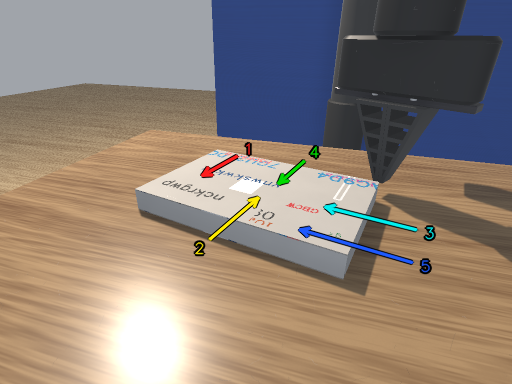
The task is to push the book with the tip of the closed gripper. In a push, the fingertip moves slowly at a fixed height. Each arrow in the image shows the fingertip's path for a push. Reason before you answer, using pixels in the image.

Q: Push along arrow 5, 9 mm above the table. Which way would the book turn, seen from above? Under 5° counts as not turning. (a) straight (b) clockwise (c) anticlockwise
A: Center of mass: (261, 195)
Path: (411, 262) to (300, 229)
Looking along the push, its line passes 35 mm left of the center of mass.
Pushing on the left turns it clockwise.
Answer: b
